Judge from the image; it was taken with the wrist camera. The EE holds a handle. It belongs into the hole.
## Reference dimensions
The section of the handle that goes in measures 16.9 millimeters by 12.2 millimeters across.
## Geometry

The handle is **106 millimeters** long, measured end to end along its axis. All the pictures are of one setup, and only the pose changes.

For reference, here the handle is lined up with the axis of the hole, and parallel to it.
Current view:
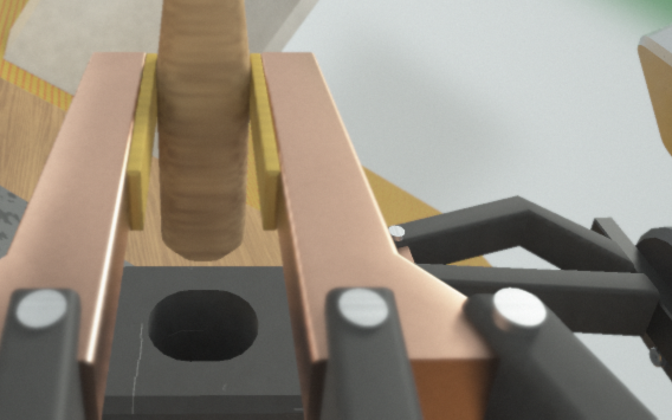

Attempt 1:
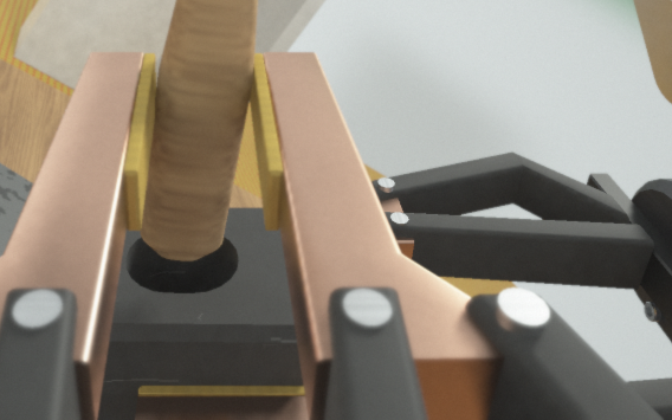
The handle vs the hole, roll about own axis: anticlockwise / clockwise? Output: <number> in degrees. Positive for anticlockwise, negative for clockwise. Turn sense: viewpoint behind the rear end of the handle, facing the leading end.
1

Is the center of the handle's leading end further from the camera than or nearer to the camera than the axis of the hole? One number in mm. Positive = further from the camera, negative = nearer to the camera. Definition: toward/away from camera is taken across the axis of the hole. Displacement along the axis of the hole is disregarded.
-5

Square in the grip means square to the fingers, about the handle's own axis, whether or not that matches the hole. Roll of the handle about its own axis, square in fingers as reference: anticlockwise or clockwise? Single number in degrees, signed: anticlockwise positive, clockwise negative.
0

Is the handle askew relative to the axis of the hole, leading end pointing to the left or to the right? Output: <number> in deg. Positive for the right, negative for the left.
-8

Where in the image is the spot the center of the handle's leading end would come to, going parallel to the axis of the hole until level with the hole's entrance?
(180, 275)

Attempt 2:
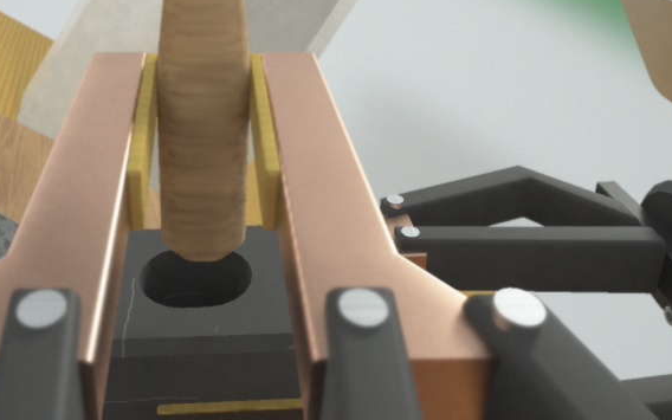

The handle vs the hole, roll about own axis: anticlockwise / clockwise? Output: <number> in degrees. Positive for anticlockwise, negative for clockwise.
0

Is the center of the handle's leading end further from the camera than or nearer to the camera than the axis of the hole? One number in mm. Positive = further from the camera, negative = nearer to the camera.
-4

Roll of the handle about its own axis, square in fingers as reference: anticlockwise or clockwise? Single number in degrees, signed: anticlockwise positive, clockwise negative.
0

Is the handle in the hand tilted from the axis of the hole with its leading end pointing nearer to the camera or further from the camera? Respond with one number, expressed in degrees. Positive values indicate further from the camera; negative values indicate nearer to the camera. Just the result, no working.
5

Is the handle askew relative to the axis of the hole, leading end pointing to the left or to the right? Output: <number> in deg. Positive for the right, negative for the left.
-2

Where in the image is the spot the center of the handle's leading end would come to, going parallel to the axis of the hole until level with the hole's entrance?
(205, 288)

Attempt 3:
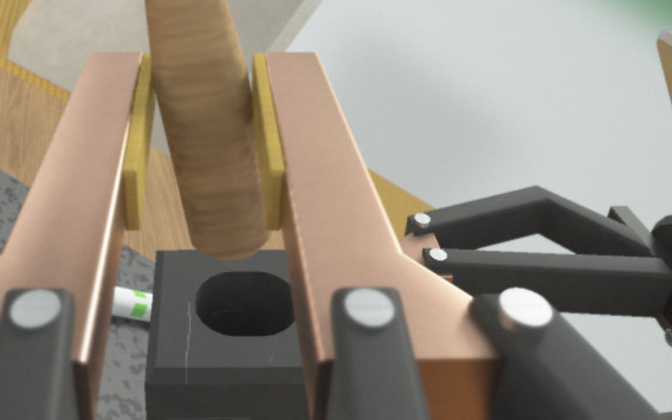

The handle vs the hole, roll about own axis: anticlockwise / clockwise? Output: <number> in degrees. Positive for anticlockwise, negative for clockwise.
0

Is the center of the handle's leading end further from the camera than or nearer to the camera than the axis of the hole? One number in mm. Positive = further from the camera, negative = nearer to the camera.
-9

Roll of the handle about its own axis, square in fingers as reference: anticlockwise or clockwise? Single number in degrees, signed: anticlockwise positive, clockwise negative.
0

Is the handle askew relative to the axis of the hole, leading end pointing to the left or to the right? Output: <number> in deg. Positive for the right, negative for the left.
10

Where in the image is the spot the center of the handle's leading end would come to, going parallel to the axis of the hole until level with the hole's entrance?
(232, 332)

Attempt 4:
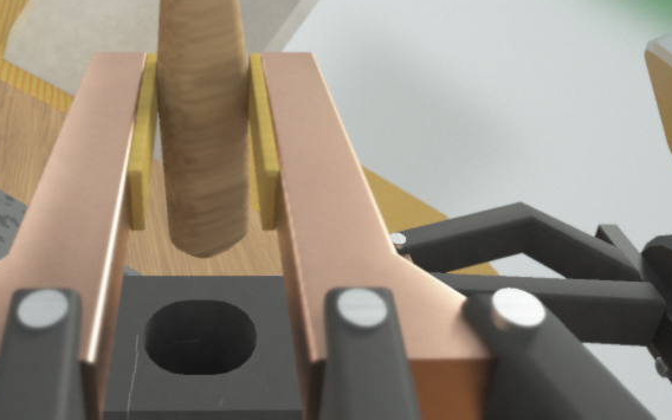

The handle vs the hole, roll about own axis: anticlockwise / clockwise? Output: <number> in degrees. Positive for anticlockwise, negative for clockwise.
26

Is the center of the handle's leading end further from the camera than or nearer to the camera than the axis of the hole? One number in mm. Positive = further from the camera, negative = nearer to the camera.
5

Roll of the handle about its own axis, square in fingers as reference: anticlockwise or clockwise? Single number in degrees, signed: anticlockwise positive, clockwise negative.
26

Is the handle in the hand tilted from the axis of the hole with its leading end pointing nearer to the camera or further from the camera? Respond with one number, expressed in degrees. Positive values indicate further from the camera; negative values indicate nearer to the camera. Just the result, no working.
3

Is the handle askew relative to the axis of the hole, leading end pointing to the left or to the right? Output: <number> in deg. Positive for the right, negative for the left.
2

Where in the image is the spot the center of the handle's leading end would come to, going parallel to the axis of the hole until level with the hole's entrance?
(209, 315)

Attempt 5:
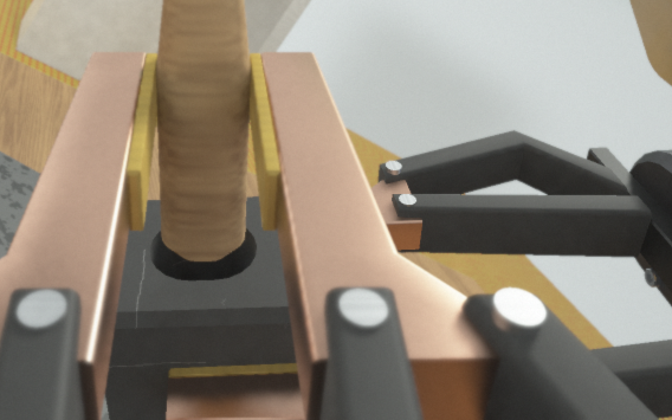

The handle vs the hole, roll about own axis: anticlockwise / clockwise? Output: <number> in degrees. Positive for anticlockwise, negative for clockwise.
0

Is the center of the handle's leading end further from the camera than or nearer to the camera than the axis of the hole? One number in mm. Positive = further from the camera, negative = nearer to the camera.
-12

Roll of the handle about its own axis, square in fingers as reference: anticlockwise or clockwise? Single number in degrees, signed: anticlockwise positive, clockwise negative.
0

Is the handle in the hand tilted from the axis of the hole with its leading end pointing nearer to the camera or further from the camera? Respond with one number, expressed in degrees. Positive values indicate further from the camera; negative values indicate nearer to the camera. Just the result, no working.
-1

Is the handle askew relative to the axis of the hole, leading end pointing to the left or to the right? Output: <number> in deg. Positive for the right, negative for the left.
-2

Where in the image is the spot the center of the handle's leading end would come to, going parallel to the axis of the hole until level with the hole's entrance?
(205, 287)

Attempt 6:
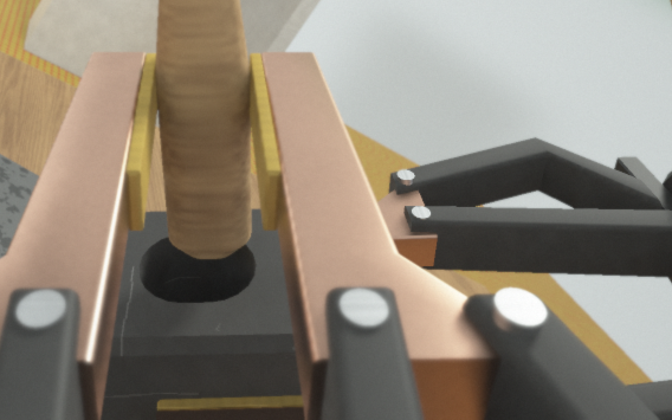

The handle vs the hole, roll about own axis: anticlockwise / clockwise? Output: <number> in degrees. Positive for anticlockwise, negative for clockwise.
0

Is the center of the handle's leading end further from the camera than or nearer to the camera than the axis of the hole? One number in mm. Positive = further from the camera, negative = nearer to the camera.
1

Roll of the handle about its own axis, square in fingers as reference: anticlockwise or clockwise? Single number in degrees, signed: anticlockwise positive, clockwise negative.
-1

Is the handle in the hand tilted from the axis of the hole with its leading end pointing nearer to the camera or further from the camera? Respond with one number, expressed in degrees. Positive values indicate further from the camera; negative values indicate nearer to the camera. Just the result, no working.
0

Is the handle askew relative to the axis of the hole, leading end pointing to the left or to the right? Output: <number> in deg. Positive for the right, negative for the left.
0

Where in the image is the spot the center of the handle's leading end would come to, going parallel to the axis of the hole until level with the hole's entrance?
(211, 262)

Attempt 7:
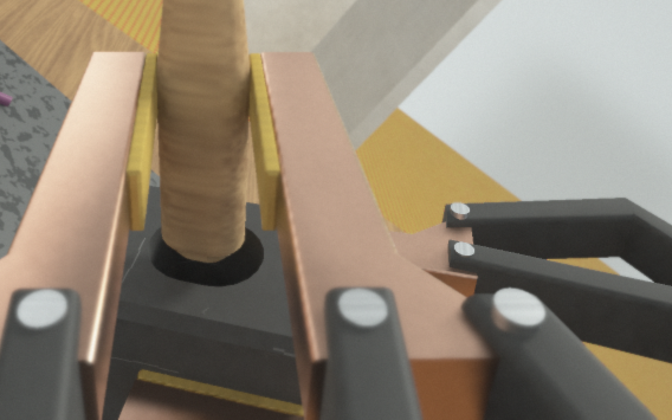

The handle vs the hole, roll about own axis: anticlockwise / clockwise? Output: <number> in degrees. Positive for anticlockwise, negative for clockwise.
0

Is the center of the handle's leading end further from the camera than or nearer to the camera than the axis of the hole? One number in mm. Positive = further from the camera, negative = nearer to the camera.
-2

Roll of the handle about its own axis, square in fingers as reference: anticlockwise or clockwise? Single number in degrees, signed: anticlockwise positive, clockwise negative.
-15

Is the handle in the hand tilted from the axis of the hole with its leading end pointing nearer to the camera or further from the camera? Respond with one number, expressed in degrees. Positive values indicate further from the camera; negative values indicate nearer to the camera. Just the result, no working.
0

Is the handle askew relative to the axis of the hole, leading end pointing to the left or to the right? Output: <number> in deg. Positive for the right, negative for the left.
0

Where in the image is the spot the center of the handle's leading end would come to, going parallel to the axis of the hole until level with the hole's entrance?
(203, 255)
